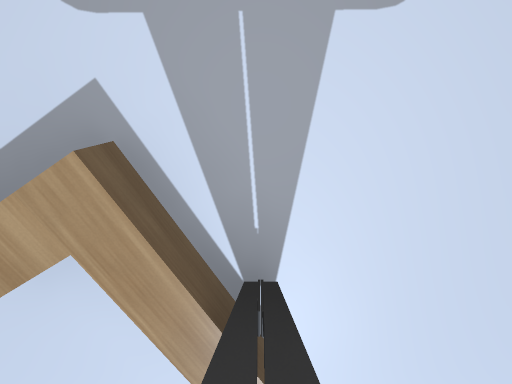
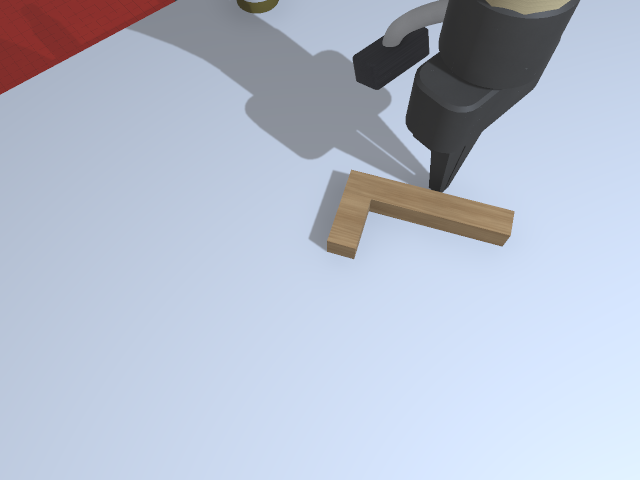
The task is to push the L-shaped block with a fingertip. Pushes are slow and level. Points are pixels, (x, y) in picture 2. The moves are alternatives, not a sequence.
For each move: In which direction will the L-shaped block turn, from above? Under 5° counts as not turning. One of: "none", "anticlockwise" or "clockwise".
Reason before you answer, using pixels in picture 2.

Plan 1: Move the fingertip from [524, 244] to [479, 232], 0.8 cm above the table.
Center of mass: [406, 212]
Looking along the push, its line passes 0.1 cm right of the center of mass.
That leaves almost no lever to turn it.
Answer: none

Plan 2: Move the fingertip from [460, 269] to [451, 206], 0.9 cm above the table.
Center of mass: [406, 212]
Looking along the push, its line passes 4.2 cm right of the center of mass.
Pushing on the right turns it counterclockwise.
Answer: anticlockwise

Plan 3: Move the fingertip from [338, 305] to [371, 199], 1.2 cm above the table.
Center of mass: [406, 212]
Looking along the push, its line passes 3.4 cm left of the center of mass.
Pushing on the left turns it clockwise.
Answer: clockwise
